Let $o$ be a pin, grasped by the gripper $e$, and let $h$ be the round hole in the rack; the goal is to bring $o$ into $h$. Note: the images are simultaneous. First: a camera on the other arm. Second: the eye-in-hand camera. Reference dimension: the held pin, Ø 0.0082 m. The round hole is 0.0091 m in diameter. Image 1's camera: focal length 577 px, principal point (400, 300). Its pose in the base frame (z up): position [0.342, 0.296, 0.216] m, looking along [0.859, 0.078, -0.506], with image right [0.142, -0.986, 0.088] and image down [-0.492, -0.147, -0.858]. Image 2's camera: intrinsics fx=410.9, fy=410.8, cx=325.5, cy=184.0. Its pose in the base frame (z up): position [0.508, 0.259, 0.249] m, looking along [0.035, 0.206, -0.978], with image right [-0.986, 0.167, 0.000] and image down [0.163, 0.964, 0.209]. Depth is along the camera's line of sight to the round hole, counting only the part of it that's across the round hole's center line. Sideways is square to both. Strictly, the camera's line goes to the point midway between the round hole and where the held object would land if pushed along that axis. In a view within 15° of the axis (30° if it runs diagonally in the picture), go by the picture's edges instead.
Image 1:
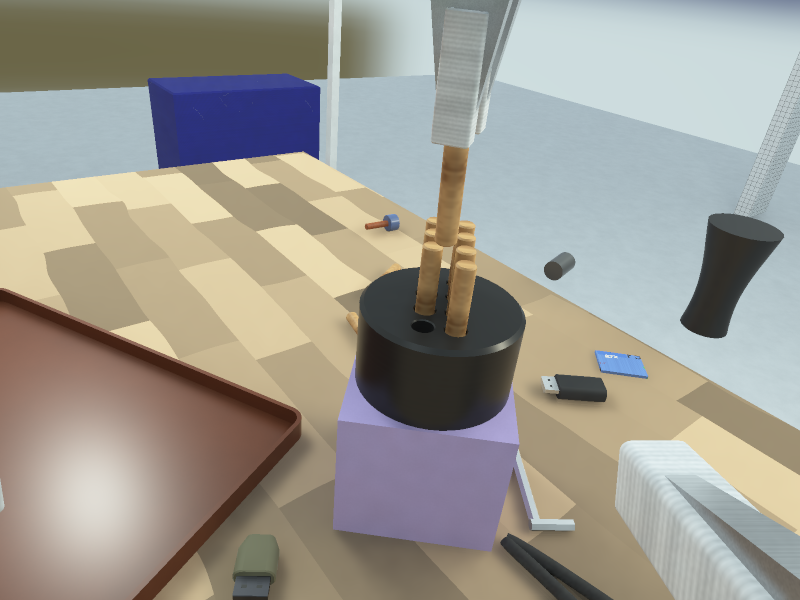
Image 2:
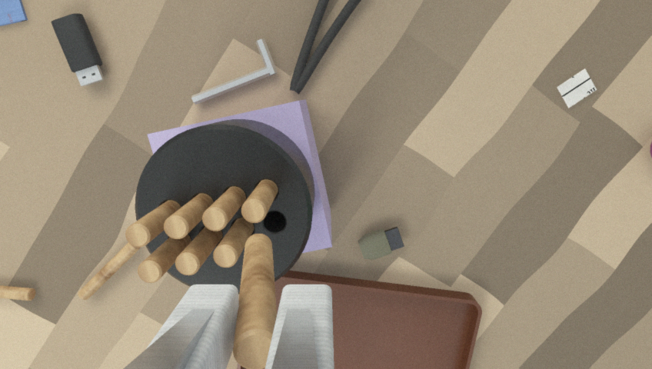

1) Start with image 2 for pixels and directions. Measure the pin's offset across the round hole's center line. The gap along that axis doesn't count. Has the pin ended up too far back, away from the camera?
No
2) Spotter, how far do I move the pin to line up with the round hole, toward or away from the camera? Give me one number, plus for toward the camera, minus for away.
-4 mm
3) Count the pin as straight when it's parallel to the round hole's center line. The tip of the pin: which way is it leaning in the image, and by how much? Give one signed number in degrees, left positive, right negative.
7.8°
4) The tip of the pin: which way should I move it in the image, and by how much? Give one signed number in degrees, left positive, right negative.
-7.8°
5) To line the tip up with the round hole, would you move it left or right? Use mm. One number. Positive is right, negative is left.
2
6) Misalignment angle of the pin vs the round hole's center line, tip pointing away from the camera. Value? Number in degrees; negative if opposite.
3.7
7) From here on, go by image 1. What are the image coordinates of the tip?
(445, 241)
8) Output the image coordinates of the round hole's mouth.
(423, 325)
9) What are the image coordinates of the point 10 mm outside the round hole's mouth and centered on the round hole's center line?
(425, 304)
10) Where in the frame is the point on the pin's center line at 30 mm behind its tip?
(454, 166)
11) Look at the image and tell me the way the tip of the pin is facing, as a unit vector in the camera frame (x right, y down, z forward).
[-0.05, 0.78, 0.63]
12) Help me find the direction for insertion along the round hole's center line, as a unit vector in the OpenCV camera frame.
[-0.09, 0.86, 0.51]
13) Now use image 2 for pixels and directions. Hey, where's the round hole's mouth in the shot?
(274, 222)
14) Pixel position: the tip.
(258, 245)
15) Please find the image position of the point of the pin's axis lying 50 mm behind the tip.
(256, 336)
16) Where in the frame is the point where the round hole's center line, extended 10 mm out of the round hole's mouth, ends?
(271, 230)
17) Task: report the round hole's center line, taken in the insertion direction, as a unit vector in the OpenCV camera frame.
[0.00, -0.21, 0.98]
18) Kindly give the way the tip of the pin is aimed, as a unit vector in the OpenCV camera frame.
[-0.15, -0.20, 0.97]
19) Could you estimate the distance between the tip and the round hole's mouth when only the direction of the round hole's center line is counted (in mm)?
38 mm
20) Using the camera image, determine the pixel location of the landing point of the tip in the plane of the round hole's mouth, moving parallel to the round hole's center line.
(273, 211)
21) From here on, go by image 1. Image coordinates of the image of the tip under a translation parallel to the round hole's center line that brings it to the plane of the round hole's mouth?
(433, 328)
